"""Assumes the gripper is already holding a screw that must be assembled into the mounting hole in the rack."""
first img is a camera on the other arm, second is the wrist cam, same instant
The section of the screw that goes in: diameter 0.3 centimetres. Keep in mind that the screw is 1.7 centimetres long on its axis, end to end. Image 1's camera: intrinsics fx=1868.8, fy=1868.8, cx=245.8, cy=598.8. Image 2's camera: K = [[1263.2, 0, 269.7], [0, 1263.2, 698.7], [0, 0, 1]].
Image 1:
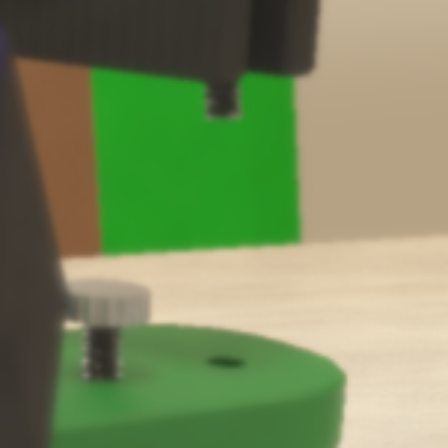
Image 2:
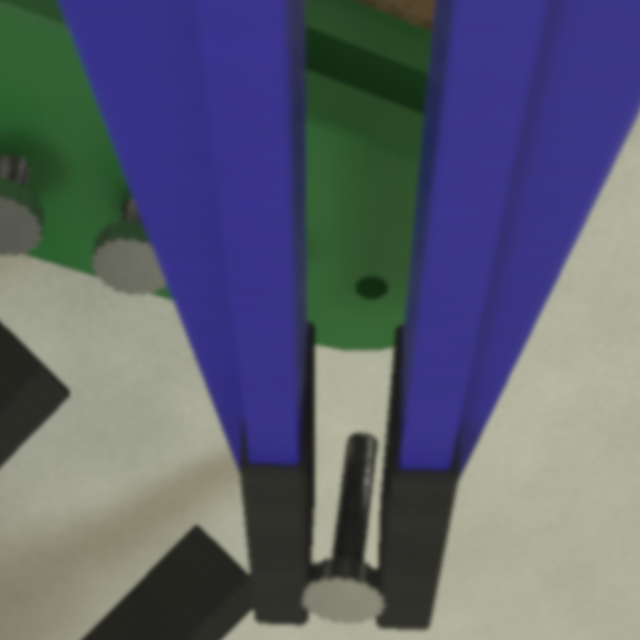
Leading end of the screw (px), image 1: (223,116)
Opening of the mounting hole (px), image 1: (226,362)
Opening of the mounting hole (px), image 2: (371,288)
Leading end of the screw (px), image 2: (362,441)
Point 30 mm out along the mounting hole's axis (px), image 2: (361,555)
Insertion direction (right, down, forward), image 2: [0.06, -0.92, 0.40]
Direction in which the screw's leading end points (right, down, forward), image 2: [0.13, -0.88, 0.46]
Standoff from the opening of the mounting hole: 19 mm
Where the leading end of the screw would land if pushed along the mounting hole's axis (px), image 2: (369,278)
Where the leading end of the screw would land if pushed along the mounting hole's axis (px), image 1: (210,360)

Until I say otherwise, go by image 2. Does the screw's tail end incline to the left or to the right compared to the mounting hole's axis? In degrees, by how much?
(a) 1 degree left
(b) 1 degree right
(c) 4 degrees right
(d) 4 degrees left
d

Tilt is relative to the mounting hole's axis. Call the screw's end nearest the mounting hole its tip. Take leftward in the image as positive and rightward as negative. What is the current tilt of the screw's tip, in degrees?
-4°

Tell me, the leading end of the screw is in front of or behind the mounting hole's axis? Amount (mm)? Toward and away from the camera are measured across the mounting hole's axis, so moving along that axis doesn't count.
1 mm in front

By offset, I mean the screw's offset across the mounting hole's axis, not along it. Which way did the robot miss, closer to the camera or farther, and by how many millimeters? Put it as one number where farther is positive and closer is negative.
-1 mm

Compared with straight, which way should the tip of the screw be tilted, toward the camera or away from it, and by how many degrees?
Toward the camera, 4°

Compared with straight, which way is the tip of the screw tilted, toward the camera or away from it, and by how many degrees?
Away from the camera, 4°

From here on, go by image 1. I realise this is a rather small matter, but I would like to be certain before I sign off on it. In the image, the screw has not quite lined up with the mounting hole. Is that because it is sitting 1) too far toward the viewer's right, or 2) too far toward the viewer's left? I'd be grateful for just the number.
2

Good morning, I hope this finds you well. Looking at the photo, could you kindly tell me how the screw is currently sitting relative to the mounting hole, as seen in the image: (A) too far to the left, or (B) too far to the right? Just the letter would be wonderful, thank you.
A
